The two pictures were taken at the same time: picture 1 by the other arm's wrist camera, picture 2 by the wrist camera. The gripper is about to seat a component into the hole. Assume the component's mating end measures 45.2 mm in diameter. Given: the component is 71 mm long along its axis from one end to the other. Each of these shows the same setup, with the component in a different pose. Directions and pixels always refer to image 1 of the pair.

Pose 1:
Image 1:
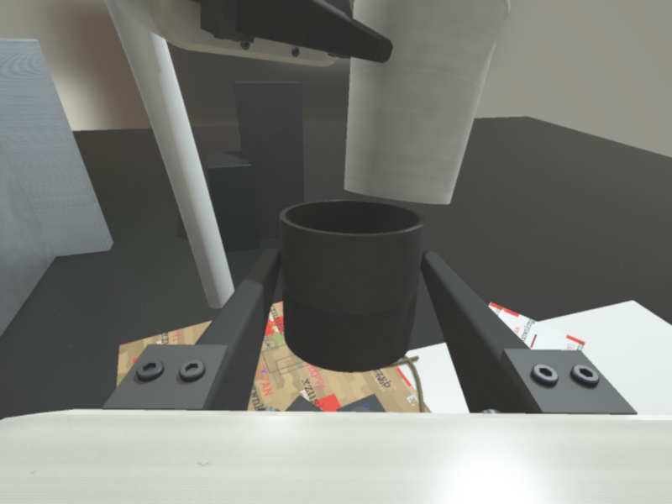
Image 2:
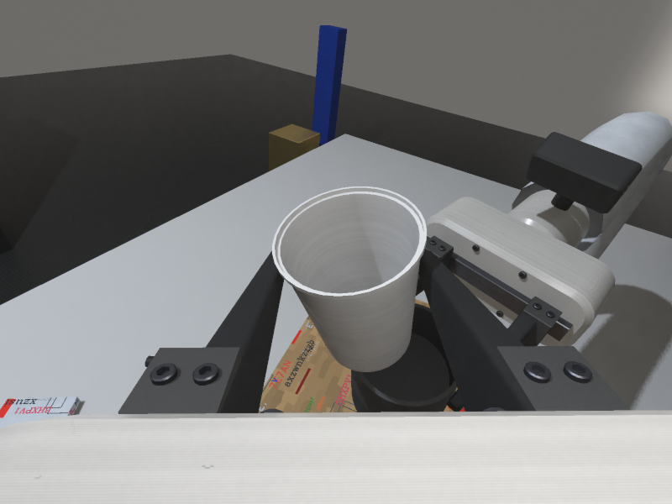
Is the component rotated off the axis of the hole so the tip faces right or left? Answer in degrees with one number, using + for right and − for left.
-5

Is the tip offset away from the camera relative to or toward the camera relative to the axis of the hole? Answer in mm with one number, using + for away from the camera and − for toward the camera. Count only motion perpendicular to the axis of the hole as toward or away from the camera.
12.3

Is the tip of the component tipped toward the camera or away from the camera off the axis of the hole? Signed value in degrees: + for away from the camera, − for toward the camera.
-6

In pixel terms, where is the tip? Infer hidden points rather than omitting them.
[396, 195]

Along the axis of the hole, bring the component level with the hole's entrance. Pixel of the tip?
[394, 209]

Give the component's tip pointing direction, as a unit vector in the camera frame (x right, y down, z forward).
[-0.12, 0.96, 0.25]

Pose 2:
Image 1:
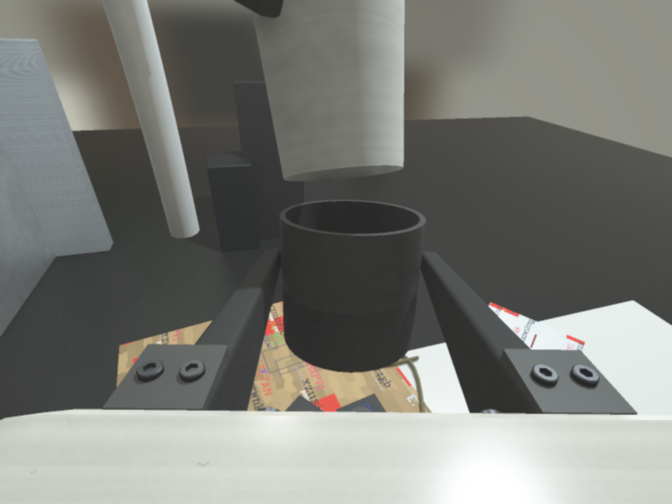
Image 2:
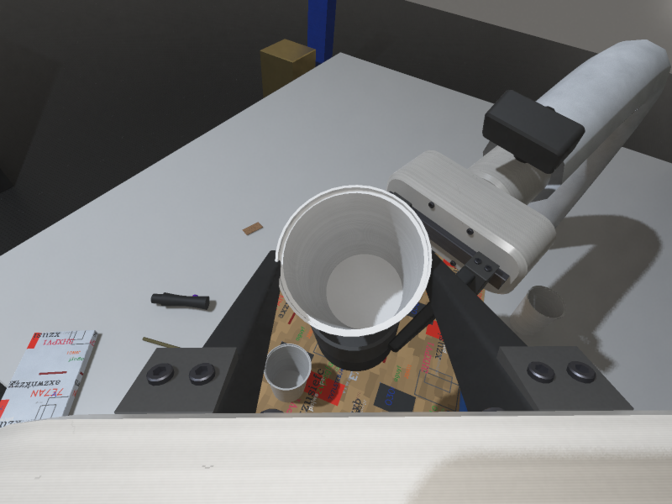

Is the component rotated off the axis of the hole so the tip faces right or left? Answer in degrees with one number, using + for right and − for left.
7

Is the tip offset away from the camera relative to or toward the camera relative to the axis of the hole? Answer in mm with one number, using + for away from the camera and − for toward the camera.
-4.5

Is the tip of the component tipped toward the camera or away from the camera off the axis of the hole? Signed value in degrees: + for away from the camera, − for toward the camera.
-12

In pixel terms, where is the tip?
[343, 174]

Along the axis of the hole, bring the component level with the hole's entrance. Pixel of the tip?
[342, 216]

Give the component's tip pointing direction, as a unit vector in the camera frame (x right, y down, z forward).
[0.09, 0.99, 0.13]

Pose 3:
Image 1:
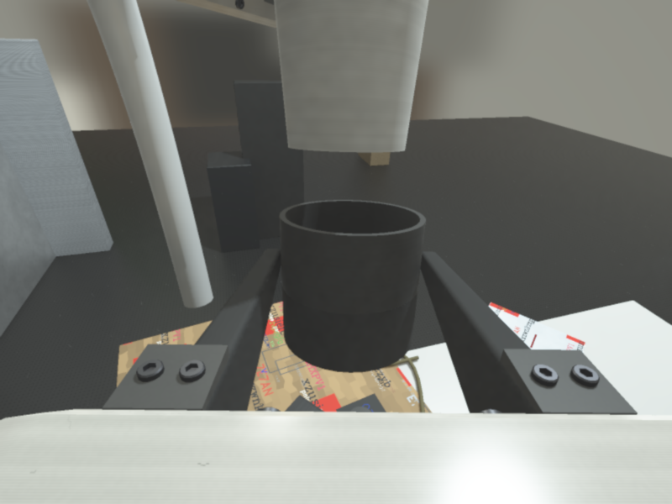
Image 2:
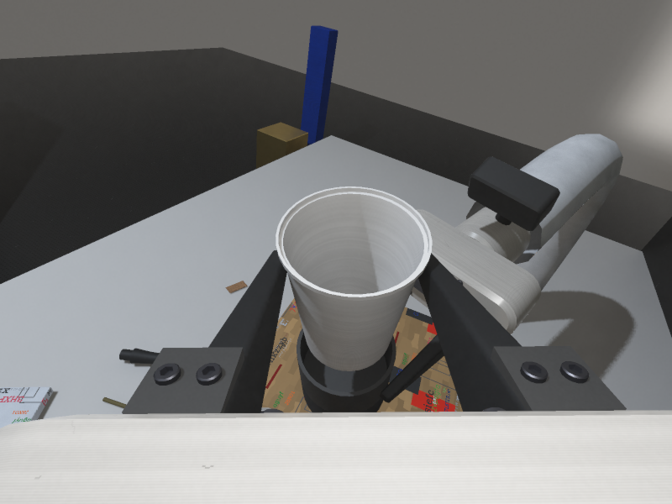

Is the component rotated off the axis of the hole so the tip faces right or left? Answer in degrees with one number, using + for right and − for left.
0

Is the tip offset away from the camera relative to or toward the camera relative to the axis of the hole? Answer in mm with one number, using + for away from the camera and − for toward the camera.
2.8

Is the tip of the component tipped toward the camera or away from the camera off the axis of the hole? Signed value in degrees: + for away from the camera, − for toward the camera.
0

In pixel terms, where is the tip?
[346, 148]

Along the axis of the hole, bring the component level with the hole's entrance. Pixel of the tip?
[344, 212]

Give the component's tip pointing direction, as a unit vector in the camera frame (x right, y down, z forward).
[-0.02, 0.94, 0.34]

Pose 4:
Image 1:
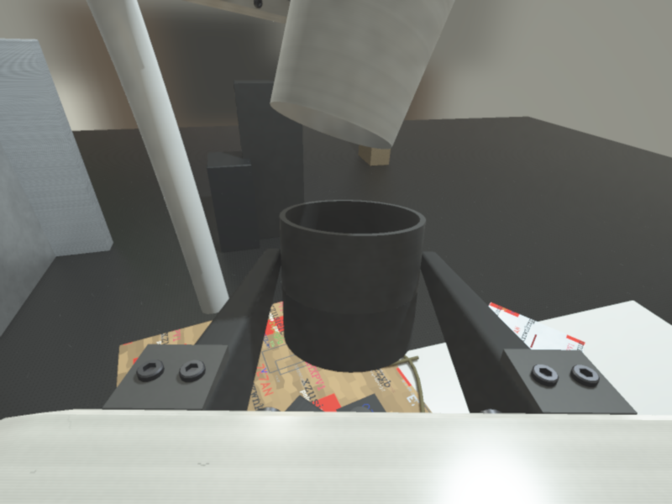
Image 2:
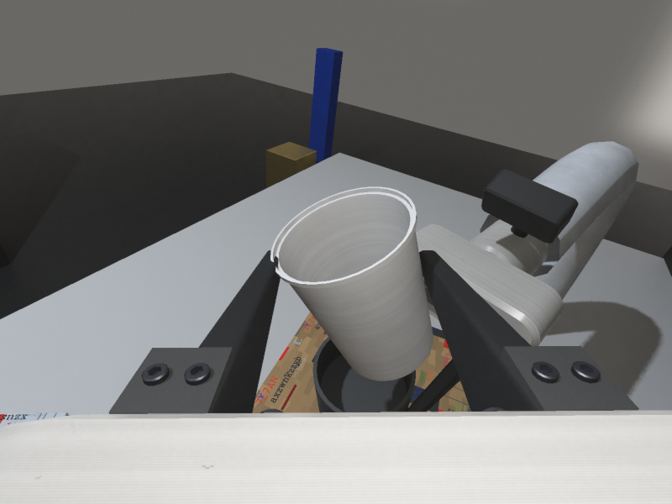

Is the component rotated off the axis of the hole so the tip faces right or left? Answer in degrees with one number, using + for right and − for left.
-17

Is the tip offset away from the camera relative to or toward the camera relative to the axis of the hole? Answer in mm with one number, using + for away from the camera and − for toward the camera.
-6.9

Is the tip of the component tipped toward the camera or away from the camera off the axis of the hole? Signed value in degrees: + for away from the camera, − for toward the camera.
-9

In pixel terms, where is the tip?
[331, 127]

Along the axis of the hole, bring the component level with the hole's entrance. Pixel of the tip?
[330, 218]

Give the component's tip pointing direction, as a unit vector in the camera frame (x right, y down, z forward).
[-0.32, 0.93, 0.18]

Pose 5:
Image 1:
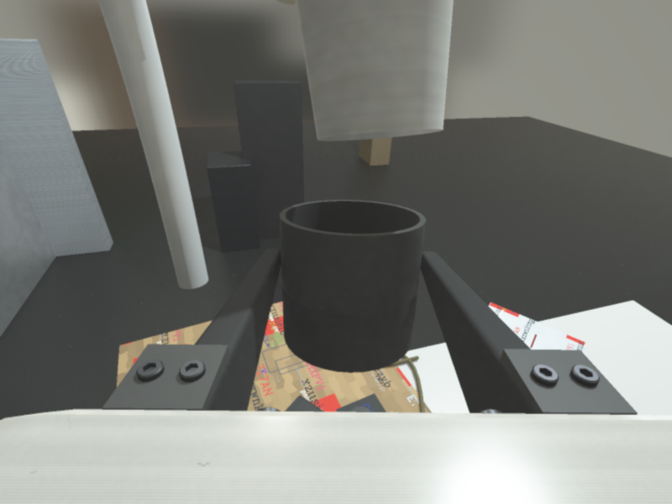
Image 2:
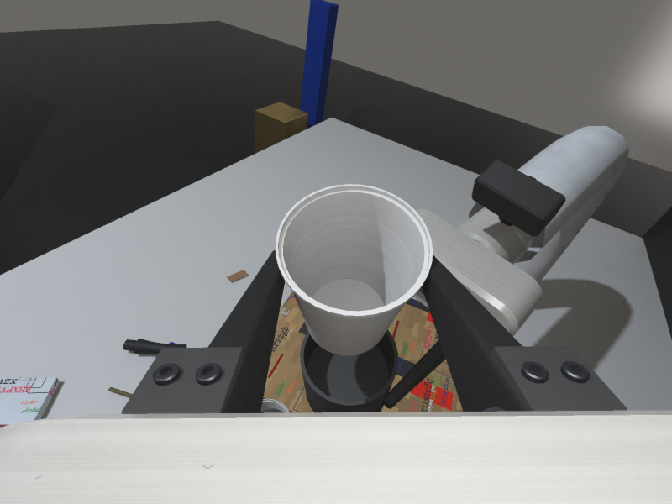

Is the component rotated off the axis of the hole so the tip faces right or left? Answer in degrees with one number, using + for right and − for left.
6

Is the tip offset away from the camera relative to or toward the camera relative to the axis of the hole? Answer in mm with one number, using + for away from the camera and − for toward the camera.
-3.8

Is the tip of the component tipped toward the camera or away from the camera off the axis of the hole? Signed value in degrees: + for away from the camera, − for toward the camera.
-4

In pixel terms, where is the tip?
[378, 135]

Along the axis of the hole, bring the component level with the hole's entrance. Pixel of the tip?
[373, 217]

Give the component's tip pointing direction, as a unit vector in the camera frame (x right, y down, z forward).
[0.07, 0.96, 0.26]

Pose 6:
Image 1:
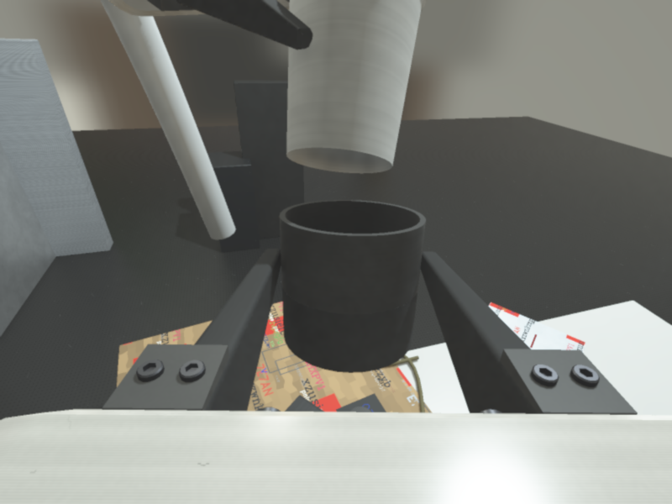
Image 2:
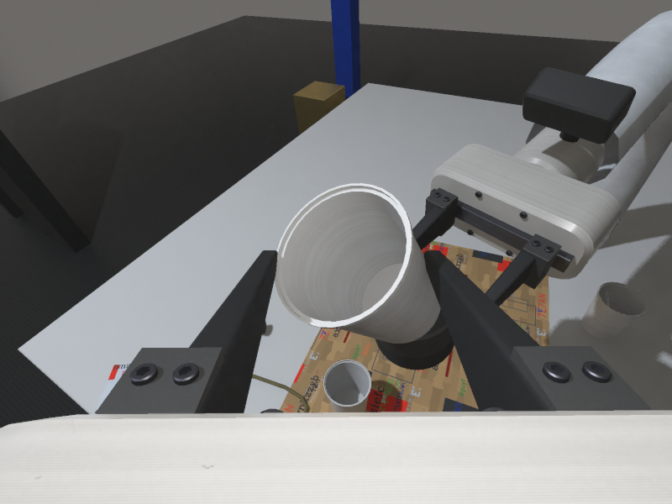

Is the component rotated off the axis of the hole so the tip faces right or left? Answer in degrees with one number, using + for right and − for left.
-4

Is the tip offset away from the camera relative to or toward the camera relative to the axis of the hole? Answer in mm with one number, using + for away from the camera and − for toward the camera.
14.2

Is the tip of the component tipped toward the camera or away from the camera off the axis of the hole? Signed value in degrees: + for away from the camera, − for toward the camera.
-18

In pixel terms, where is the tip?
[339, 162]

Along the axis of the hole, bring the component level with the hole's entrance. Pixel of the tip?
[338, 206]

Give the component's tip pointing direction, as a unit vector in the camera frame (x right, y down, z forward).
[-0.10, 0.99, 0.04]
